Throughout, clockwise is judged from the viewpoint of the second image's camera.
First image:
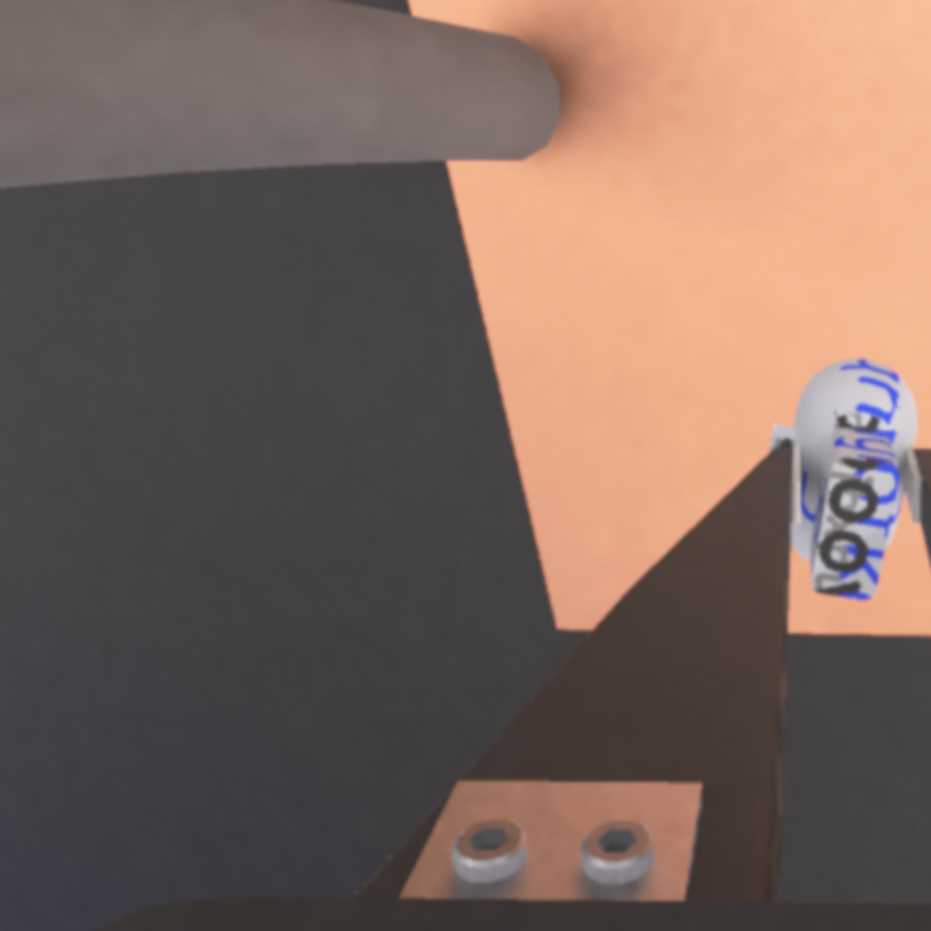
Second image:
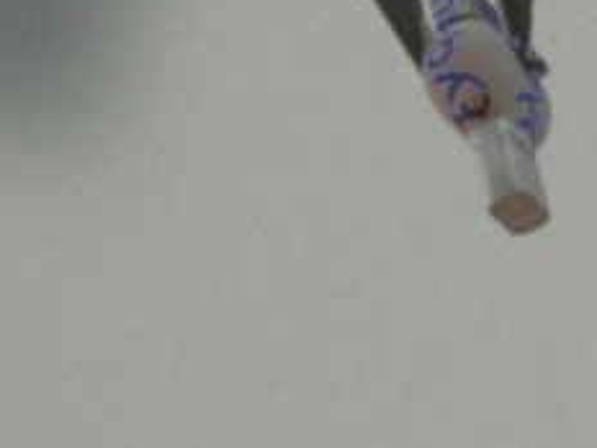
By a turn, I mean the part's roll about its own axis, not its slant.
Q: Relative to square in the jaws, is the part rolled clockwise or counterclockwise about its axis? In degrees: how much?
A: Counterclockwise, 10 degrees
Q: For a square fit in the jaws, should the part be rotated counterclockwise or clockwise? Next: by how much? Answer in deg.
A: Clockwise, 10 degrees
